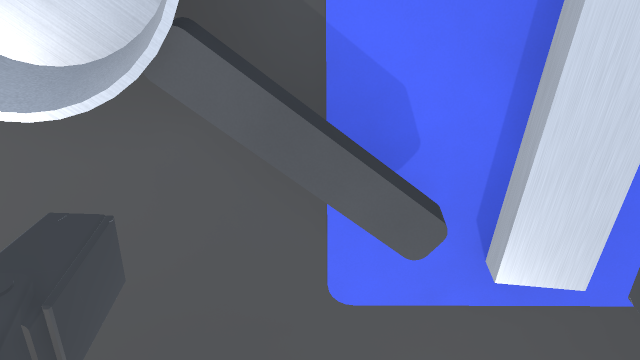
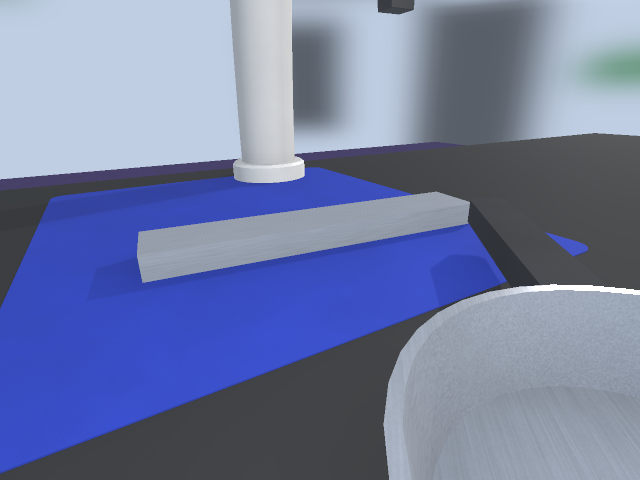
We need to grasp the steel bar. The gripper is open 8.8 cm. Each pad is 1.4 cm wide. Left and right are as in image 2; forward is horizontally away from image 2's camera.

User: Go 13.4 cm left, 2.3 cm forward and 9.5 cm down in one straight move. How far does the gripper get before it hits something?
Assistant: All the way
